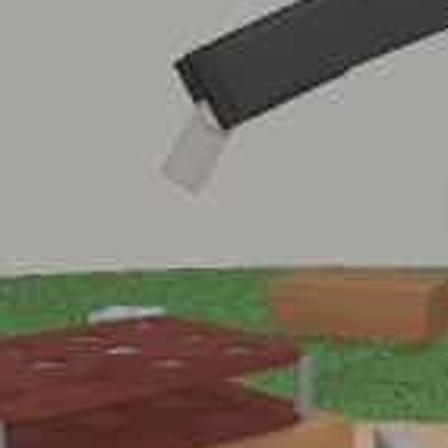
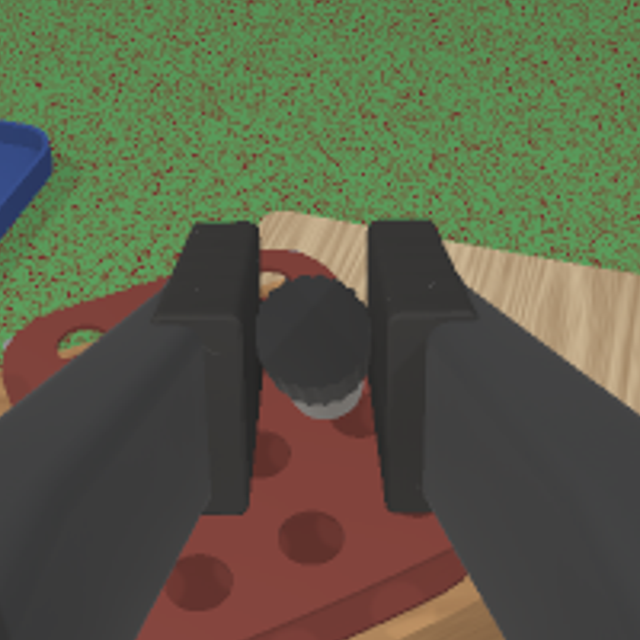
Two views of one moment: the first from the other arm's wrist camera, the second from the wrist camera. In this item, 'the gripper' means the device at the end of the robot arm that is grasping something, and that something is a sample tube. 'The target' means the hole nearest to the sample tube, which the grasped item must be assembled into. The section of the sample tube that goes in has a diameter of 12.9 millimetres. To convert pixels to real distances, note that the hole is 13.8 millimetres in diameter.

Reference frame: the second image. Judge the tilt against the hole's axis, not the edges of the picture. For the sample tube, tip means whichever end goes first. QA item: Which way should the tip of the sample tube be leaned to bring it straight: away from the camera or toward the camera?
The tip should be leaned 32° toward the camera.
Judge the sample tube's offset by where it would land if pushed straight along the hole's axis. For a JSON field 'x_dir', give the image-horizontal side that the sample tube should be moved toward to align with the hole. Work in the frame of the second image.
left
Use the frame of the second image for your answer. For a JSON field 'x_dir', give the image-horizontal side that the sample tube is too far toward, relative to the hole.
right
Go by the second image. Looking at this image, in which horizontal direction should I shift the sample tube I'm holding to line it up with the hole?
To the left.
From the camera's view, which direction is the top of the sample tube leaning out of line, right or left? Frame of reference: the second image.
Left
